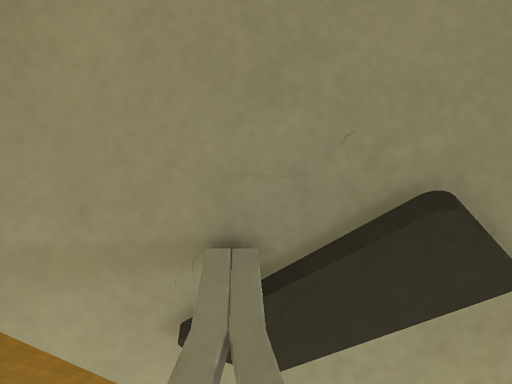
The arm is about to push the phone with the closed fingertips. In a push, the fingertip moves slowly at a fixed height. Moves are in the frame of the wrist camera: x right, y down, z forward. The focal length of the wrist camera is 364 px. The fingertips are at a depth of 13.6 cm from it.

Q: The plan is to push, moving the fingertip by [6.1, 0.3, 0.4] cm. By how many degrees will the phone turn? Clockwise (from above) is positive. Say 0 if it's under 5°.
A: 25

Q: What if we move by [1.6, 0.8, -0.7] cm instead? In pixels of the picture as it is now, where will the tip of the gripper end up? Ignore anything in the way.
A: [277, 286]
